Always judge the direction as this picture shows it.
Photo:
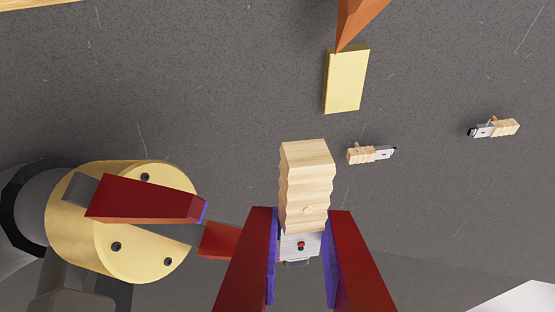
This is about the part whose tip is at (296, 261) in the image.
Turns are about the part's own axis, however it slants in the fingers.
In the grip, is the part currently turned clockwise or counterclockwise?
Counterclockwise
